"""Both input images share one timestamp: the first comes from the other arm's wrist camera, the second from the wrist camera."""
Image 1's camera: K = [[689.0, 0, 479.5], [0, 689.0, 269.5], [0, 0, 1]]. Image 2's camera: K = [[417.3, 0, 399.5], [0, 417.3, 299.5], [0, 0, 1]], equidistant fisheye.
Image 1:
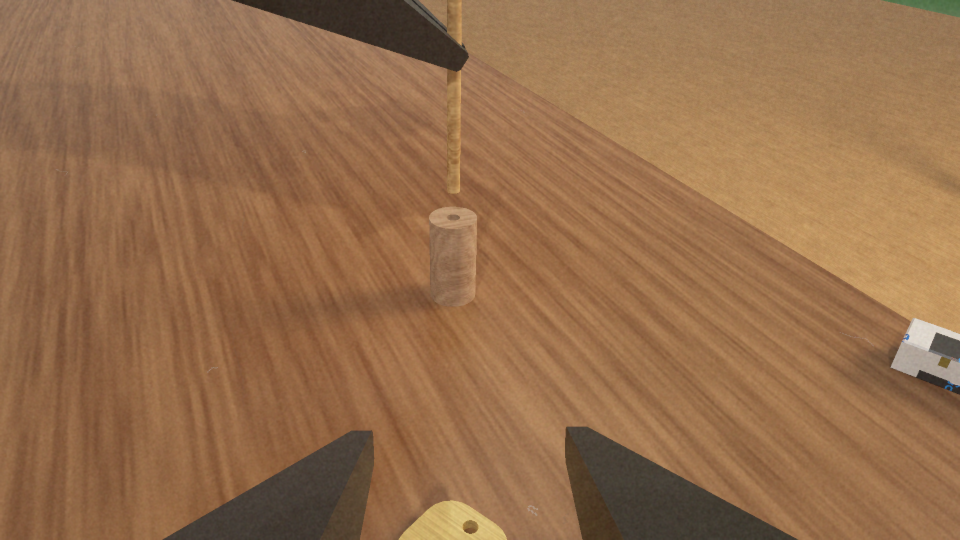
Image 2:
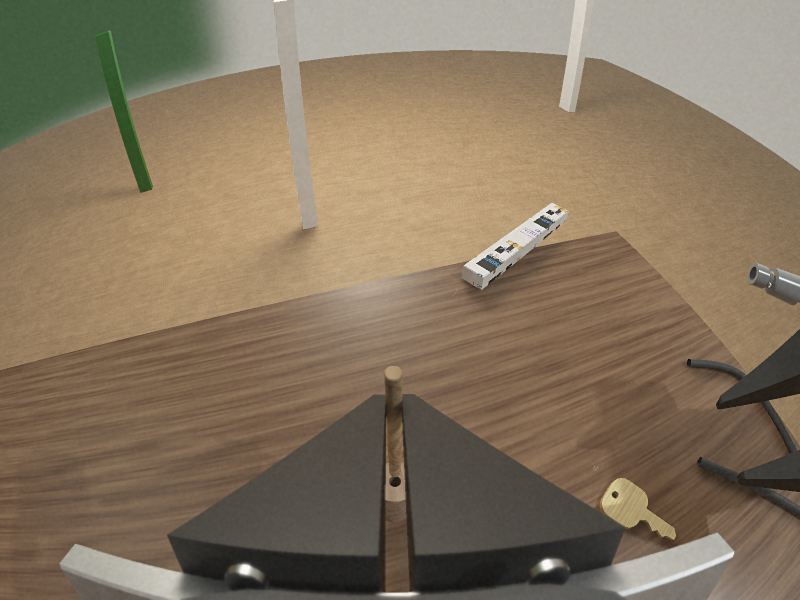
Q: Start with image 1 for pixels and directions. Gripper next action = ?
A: It's lined up and straight, so slide it straight in.
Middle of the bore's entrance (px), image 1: (453, 217)
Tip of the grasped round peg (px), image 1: (453, 191)
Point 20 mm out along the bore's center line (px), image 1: (453, 165)
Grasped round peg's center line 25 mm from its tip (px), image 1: (453, 122)
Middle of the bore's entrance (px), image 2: (395, 481)
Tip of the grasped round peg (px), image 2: (395, 471)
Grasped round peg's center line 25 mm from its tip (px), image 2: (394, 443)
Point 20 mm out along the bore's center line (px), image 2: (394, 461)
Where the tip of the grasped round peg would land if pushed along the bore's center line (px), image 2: (395, 481)
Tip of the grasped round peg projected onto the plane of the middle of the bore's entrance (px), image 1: (453, 217)
